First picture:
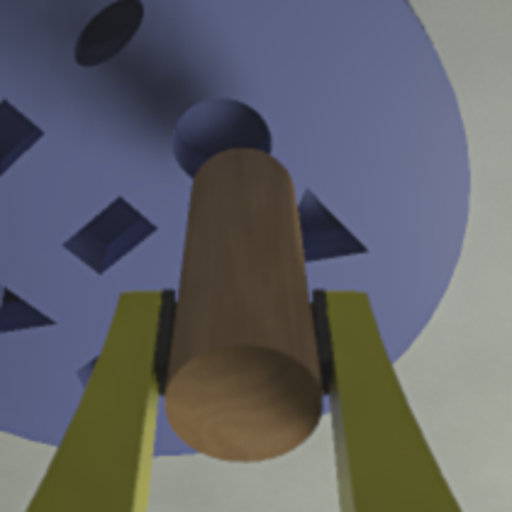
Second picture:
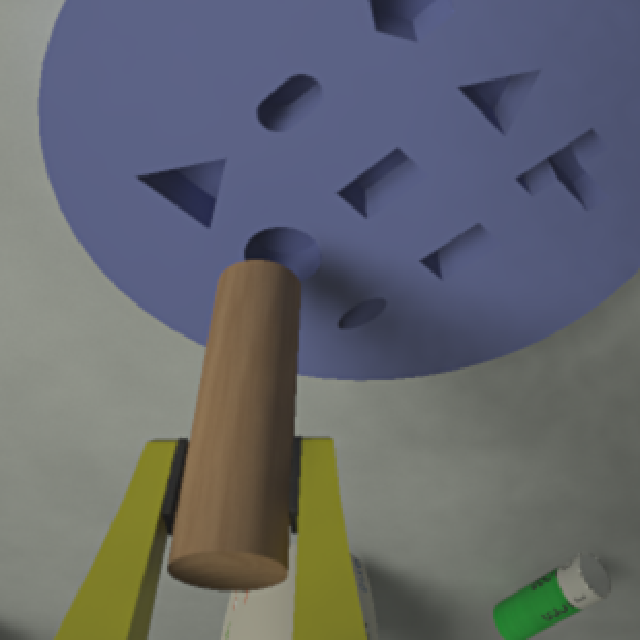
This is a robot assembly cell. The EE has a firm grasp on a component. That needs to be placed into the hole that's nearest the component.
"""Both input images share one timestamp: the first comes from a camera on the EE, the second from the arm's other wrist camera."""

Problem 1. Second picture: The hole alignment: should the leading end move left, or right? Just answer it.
right
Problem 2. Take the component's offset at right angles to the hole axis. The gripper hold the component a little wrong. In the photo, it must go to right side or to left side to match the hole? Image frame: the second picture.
Right side
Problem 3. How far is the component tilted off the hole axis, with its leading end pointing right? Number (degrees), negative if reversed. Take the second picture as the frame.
-0.8
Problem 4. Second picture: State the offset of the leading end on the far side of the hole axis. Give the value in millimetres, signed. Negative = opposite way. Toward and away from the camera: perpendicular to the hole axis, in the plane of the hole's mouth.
-2.8
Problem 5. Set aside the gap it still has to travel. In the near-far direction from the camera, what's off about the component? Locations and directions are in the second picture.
It's too near the camera.
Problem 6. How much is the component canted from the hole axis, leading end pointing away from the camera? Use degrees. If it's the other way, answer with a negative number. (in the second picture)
-5.3
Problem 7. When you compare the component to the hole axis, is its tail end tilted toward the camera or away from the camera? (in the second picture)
away
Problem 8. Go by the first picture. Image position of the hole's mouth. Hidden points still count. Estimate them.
[222, 145]
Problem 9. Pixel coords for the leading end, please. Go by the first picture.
[243, 197]
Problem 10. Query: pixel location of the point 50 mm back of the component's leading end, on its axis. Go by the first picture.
[243, 361]
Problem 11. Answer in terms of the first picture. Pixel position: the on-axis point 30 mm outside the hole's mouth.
[218, 228]
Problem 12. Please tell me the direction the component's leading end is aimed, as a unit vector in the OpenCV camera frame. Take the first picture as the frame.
[0.00, -0.56, 0.83]
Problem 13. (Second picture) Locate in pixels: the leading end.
[259, 287]
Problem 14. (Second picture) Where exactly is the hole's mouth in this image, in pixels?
[282, 256]
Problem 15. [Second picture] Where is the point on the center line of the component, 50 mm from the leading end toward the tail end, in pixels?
[234, 513]
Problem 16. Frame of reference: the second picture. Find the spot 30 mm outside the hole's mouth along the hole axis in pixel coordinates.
[273, 351]
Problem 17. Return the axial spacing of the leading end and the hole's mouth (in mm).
14.1 mm
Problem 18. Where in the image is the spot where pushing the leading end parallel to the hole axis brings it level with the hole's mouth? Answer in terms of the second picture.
[265, 246]
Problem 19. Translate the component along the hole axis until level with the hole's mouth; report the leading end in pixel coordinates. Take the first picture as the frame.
[242, 160]
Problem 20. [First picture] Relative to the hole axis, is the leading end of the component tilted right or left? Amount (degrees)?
0.0°
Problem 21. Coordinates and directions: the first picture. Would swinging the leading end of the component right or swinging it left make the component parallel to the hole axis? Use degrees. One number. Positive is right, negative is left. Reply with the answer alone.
0.0
